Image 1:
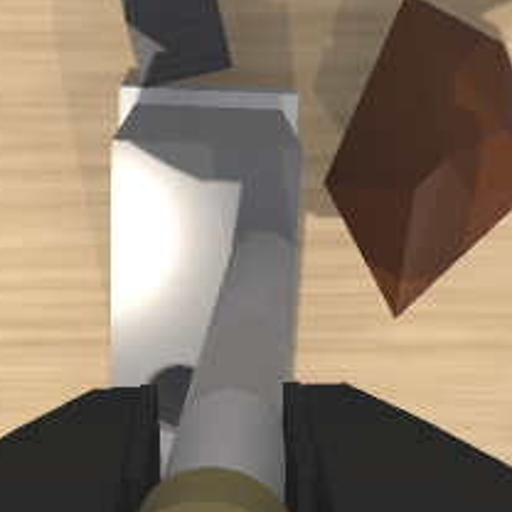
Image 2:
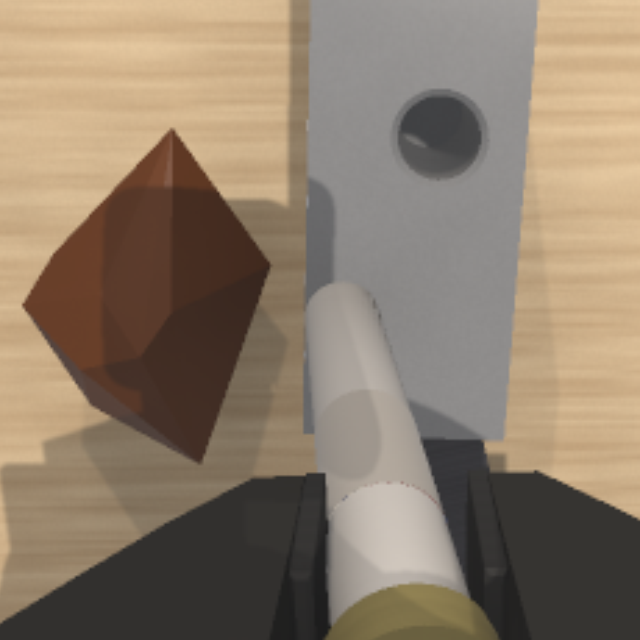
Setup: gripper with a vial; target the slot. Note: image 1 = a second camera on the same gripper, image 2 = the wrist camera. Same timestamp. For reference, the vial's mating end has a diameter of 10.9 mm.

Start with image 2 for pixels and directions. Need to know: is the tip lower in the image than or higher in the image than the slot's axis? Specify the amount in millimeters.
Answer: 25.4 mm lower

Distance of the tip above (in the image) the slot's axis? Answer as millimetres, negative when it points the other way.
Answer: -25.4

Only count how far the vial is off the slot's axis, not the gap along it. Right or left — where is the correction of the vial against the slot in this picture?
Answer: Right

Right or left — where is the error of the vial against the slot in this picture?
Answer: Left

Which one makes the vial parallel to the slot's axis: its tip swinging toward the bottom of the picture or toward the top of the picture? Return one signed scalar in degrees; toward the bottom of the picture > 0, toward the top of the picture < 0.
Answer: 1

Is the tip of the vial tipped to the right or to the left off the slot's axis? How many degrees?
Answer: 5° left

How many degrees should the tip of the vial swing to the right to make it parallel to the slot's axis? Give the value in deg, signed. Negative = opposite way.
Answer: 5
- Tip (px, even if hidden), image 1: (262, 260)
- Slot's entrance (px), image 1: (180, 398)
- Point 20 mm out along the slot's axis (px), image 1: (176, 452)
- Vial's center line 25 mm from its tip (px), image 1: (254, 306)
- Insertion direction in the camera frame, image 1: [-0.02, -0.30, 0.95]
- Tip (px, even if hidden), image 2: (341, 316)
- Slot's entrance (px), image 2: (439, 139)
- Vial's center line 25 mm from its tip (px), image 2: (353, 373)
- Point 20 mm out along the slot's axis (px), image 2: (447, 157)
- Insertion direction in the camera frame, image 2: [-0.02, -0.30, 0.95]
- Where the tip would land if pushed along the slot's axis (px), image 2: (342, 314)
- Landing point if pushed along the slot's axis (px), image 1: (262, 259)

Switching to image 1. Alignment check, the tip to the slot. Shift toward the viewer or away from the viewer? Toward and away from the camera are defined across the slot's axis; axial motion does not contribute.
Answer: Away
